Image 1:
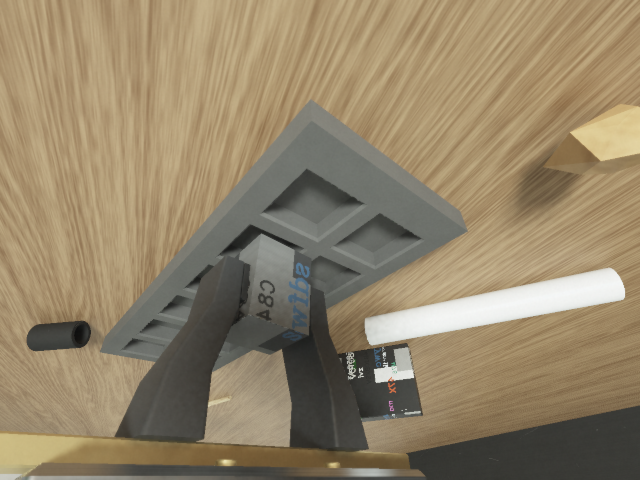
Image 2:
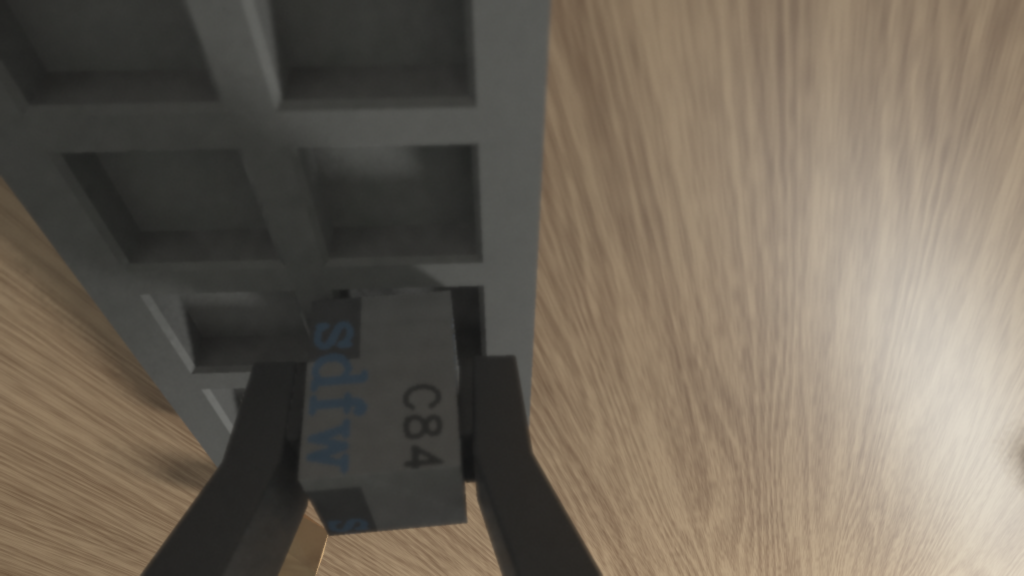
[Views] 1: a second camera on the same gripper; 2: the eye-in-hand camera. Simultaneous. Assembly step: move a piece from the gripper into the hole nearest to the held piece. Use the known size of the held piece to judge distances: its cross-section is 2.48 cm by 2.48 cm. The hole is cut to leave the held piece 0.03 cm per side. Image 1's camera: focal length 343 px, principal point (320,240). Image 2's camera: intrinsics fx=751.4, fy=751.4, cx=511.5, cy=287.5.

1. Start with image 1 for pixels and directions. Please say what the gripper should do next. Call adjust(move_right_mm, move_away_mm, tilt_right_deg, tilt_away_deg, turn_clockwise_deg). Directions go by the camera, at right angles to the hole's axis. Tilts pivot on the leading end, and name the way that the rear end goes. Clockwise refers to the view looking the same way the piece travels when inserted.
adjust(-3.8, -2.9, 3, 2, 0)
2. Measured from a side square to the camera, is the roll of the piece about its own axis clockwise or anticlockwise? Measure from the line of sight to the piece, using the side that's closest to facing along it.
Clockwise
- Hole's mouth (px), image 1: (261,253)
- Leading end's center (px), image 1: (270,259)
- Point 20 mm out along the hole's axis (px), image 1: (258,296)
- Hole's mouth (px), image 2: (415,330)
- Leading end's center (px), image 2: (390,333)
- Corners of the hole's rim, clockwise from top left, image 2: (337,292), (478,289), (482,362), (359,366)
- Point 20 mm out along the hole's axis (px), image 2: (410,422)
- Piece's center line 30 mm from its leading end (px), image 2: (390,479)
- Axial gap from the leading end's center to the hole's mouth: 0.9 mm
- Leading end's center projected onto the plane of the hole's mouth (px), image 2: (390,329)
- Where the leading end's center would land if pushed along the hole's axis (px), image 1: (270,258)
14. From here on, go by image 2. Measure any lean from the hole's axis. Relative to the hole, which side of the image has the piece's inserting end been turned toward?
Left
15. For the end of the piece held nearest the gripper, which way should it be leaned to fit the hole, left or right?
left
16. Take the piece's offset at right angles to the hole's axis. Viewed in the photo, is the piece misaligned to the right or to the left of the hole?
Left
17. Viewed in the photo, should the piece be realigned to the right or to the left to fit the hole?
Right
